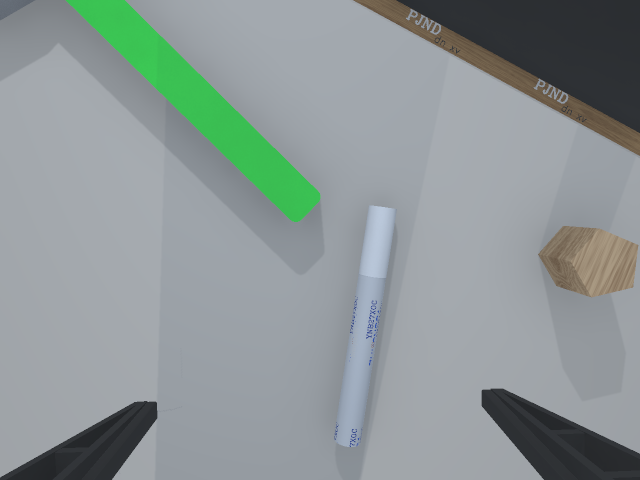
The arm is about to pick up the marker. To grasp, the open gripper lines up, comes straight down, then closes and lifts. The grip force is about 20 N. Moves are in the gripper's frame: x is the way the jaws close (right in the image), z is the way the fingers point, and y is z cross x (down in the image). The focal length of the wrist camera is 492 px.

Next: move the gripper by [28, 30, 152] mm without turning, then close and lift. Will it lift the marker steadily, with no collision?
No

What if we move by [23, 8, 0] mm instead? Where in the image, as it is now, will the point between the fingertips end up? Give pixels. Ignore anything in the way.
[411, 430]

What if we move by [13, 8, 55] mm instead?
[352, 365]

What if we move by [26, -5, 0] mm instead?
[421, 380]

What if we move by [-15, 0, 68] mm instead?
[280, 335]
